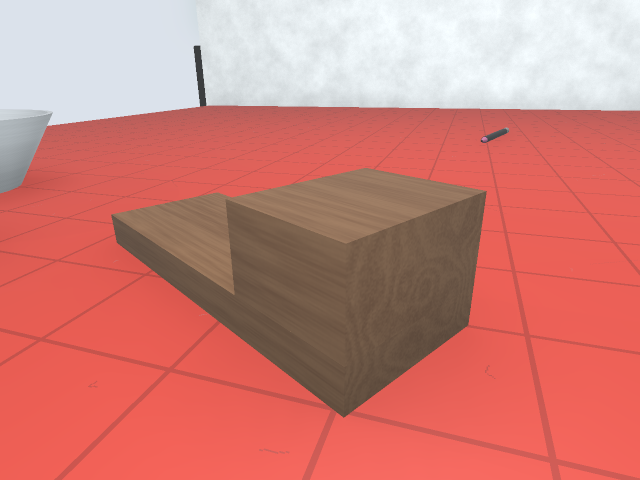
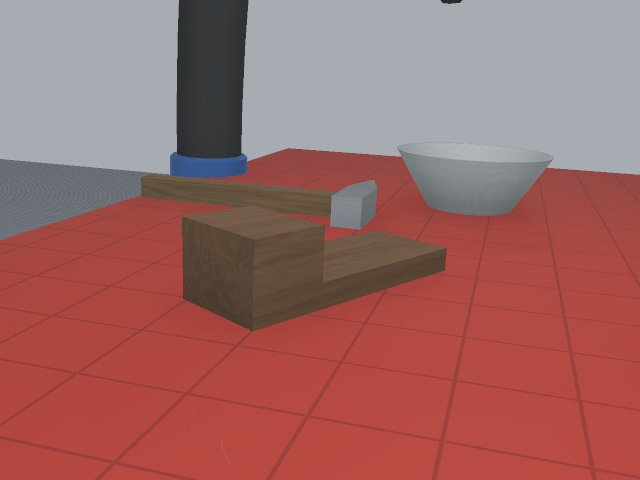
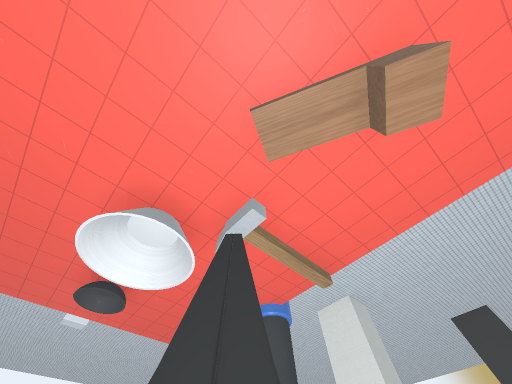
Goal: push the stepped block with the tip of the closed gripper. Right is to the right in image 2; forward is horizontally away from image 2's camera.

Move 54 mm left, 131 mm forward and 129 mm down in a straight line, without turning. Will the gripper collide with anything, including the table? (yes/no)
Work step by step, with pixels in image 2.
Path of the gripper's tip: [451, 3] to [346, 171]
Height above the table: 167 mm to 38 mm
Nothing is in the way.
Answer: no
